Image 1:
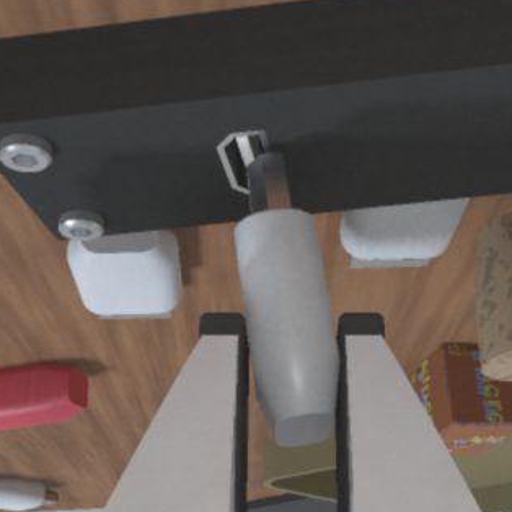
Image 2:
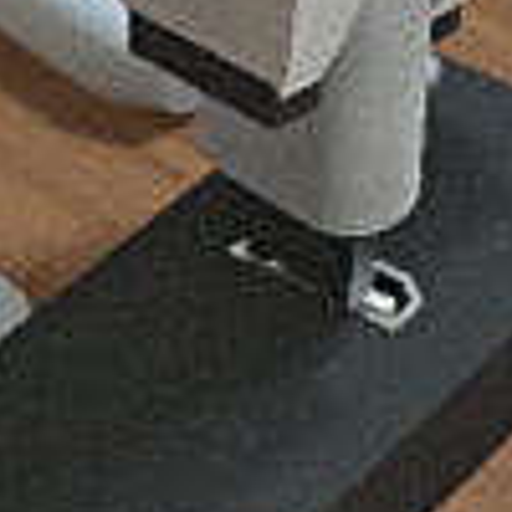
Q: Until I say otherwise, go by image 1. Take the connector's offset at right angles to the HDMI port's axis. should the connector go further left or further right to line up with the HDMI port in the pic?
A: further left

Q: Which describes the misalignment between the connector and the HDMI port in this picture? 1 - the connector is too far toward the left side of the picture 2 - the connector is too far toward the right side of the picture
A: 2

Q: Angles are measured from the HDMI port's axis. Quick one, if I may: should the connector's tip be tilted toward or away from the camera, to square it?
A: Toward

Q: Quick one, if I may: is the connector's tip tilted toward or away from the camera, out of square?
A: Away

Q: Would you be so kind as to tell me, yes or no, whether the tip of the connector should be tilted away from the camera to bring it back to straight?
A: No

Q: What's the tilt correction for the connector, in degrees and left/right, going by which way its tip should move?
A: 5.5° right

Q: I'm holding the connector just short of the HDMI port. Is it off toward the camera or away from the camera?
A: It's off away from the camera.

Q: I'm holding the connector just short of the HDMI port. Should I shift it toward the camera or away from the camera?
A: I should shift it toward the camera.

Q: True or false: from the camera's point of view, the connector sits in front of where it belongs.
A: False

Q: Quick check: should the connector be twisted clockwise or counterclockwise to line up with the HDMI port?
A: counterclockwise

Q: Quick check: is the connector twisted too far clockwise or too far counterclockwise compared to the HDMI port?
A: clockwise
